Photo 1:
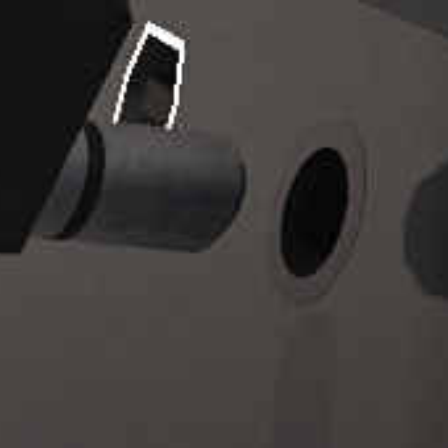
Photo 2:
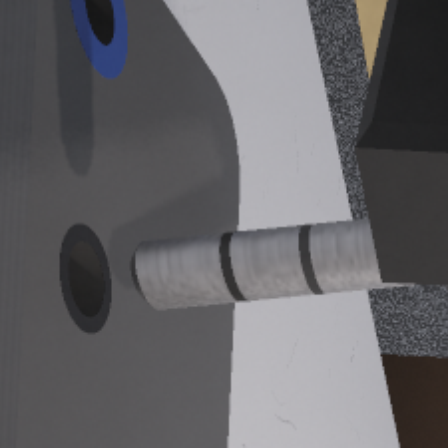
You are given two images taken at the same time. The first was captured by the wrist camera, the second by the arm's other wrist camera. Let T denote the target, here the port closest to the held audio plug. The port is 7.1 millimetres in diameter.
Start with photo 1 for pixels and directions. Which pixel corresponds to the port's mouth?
(314, 213)
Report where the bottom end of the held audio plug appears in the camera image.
(220, 195)
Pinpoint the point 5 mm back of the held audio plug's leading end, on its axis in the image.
(138, 186)
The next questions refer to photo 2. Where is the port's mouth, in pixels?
(86, 279)
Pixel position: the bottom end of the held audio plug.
(142, 276)
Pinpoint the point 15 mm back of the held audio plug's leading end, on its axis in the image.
(295, 261)
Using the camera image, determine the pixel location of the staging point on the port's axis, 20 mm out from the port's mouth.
(293, 290)
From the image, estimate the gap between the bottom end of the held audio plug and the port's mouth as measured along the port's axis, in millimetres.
5.7
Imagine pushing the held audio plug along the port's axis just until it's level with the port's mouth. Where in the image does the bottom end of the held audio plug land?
(82, 273)
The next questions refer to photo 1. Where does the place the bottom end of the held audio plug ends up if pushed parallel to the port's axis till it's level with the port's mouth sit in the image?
(321, 200)
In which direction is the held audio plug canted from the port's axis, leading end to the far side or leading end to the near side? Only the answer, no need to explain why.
far side
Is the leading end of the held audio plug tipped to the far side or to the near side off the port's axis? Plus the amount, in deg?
8 degrees to the far side
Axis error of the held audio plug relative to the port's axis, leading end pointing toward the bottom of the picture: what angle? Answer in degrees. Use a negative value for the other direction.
2
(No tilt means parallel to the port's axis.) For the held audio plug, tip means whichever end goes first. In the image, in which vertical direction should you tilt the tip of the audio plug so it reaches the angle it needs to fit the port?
Up
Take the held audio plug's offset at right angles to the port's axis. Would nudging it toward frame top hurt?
Yes
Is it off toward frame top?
Yes
